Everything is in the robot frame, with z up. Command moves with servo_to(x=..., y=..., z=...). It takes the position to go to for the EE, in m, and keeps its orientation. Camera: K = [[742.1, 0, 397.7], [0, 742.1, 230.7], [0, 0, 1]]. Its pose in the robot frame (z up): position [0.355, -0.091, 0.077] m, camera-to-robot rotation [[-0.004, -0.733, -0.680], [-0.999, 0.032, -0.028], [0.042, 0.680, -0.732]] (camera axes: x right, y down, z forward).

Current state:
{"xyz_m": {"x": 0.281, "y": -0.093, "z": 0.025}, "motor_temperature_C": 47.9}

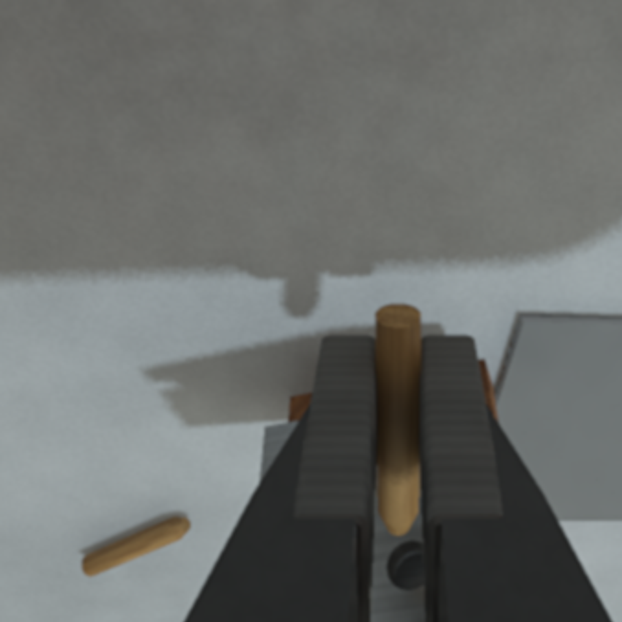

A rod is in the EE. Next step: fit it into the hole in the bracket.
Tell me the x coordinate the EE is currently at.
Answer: 0.281
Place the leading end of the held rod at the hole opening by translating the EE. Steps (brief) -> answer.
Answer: Now at {"x": 0.281, "y": -0.093, "z": 0.025}
Move by {"x": -0.006, "y": -0.001, "z": 0.002}
x: 0.281 - 0.006 = 0.275
y: -0.093 - 0.001 = -0.094
z: 0.025 + 0.002 = 0.027
Final answer: servo_to(x=0.275, y=-0.094, z=0.027)
